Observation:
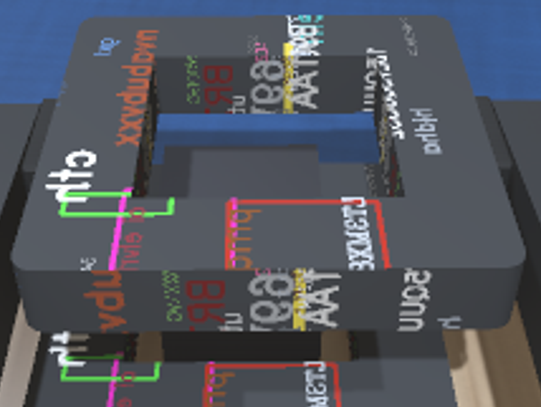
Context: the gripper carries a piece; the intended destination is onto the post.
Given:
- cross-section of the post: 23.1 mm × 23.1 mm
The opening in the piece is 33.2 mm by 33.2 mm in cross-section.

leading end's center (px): x=266, y=179
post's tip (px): x=240, y=193
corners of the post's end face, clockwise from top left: x=164, y=145, x=317, y=144, x=326, y=247, x=151, y=248
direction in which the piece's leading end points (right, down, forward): [0.00, 0.77, 0.63]
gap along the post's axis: 1.8 mm
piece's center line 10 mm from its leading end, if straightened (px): x=266, y=121
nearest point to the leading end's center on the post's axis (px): x=239, y=183

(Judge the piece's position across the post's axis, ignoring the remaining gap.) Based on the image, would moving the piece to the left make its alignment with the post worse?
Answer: No

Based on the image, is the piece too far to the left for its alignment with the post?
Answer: No

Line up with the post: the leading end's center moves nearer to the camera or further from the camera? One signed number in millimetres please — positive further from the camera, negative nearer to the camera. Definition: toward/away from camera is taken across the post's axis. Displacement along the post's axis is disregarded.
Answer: -0.7

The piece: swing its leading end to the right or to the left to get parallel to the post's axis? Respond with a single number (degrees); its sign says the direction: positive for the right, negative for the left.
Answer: 0.1
